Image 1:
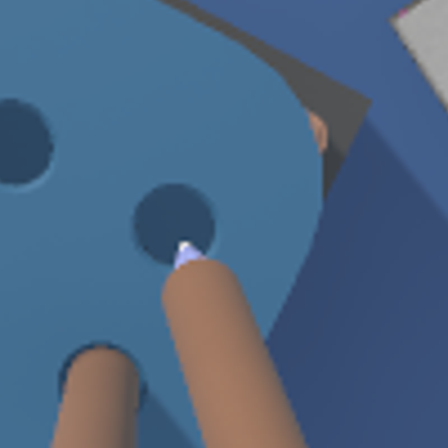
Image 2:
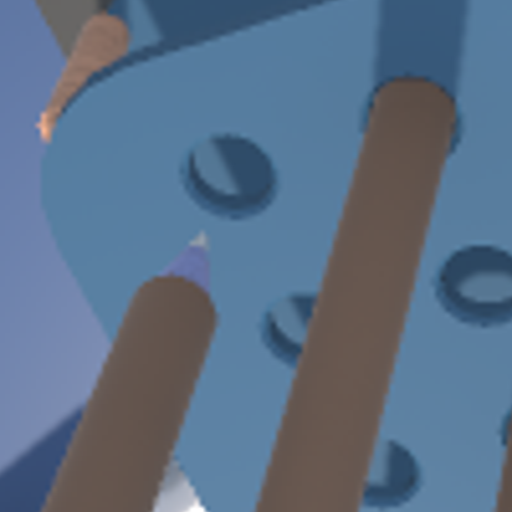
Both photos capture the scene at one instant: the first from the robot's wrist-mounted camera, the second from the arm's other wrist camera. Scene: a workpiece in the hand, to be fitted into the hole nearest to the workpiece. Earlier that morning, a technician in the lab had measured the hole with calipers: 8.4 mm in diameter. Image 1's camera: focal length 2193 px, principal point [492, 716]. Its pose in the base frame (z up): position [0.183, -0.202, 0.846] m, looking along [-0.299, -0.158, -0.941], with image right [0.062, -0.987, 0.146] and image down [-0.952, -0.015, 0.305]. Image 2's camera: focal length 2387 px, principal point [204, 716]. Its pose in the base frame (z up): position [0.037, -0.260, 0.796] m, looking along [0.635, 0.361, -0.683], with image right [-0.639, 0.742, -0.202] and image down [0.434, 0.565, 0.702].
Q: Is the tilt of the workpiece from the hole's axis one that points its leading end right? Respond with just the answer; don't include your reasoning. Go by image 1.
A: No

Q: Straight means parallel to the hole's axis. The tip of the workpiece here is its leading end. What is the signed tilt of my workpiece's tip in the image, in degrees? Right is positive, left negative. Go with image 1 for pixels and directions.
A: -5°

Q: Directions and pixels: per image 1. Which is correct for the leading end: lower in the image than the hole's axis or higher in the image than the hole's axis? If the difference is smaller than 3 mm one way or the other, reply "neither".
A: neither

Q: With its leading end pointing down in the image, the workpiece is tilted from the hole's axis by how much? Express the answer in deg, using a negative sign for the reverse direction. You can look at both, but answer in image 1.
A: -11

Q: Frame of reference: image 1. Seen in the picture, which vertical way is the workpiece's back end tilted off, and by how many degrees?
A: Down, 11°
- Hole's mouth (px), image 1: [176, 229]
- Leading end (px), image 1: [184, 245]
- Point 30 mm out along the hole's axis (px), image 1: [179, 259]
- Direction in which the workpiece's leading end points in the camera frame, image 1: [-0.22, -0.47, 0.85]
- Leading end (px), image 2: [203, 237]
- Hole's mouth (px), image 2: [229, 176]
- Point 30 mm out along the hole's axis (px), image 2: [163, 361]
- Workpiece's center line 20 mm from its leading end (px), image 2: [168, 328]
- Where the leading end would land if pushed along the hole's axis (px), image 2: [227, 168]
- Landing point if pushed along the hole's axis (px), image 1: [182, 234]

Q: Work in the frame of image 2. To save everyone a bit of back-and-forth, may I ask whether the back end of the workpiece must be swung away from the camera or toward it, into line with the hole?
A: Away
